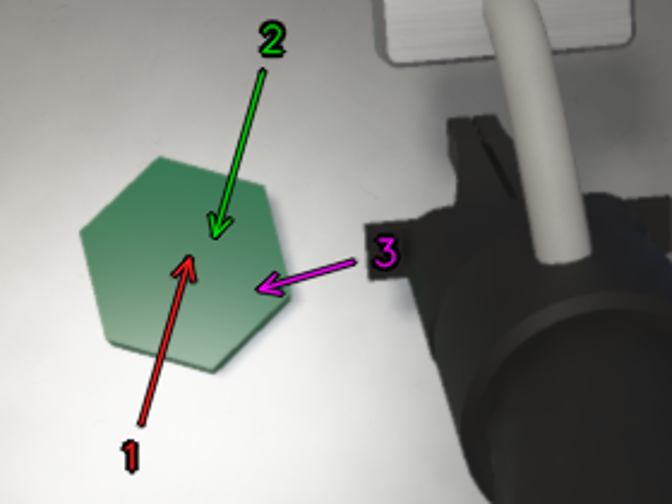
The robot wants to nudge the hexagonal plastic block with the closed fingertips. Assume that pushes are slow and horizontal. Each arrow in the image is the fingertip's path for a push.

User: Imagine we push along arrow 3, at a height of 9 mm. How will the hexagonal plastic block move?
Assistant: It slides, and turns clockwise by about 15° (seen from above).
